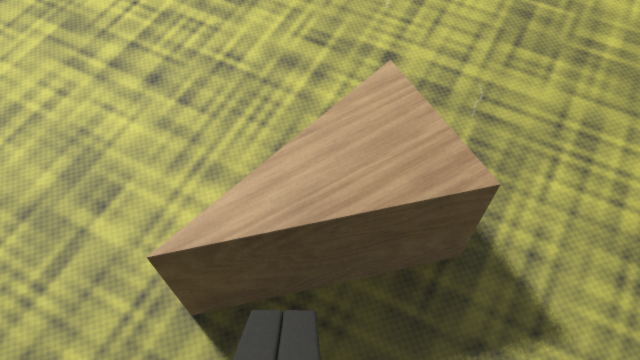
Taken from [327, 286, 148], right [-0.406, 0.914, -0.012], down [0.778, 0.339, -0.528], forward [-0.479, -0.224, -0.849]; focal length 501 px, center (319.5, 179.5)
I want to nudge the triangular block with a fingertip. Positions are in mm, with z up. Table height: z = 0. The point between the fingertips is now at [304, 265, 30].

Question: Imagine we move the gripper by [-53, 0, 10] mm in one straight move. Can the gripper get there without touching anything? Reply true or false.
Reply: false

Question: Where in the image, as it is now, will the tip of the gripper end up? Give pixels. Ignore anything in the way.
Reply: [367, 144]

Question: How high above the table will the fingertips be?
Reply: 39 mm

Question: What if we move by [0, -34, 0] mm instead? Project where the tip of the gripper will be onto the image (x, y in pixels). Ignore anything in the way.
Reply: [162, 282]
